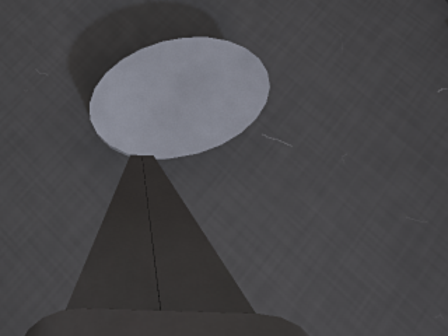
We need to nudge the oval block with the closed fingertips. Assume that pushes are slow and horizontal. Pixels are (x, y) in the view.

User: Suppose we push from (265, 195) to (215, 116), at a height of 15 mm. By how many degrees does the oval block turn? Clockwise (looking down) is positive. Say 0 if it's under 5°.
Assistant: -9
